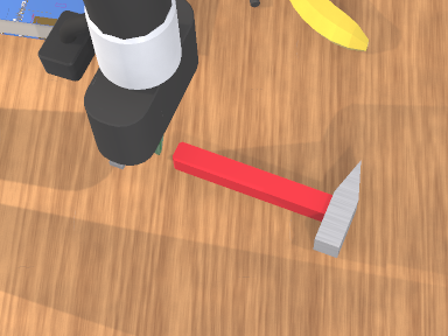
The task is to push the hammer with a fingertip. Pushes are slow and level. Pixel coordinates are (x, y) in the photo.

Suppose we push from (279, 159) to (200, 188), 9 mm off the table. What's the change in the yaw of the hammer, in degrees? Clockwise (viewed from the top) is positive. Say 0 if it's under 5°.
-18
